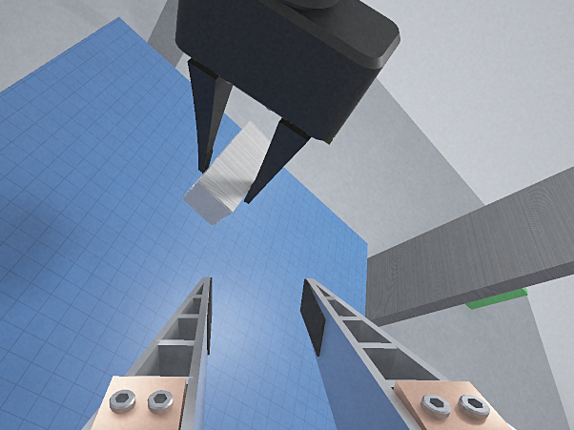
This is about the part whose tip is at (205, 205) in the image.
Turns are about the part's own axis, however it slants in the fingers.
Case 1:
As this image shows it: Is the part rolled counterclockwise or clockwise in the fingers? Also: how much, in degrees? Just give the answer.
18° clockwise
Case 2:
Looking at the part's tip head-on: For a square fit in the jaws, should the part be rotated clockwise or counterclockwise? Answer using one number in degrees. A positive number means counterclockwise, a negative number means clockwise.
+18
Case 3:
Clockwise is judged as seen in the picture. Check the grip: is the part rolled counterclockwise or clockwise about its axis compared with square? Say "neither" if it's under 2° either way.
clockwise
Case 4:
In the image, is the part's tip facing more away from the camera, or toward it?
toward
